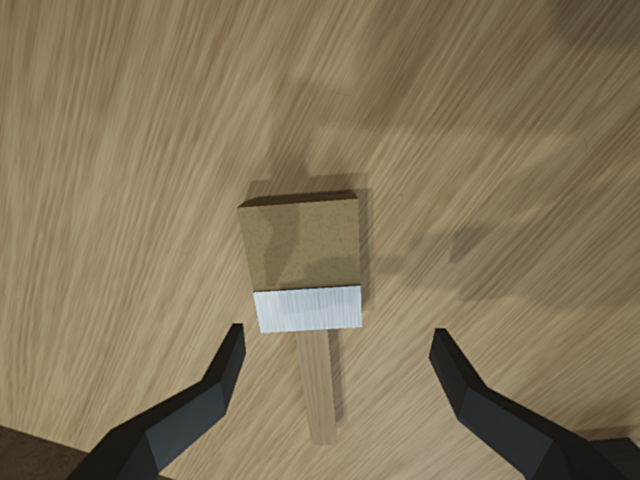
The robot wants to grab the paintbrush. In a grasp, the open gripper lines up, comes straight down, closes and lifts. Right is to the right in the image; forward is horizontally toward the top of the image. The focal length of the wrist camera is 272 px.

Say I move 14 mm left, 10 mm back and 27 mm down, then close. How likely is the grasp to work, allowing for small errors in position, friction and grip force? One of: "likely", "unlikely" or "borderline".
borderline

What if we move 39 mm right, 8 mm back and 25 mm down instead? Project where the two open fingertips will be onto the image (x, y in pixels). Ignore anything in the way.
[331, 317] and [484, 321]

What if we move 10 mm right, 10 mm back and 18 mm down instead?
[274, 328] and [434, 332]

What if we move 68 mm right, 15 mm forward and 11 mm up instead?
[409, 330] and [624, 335]
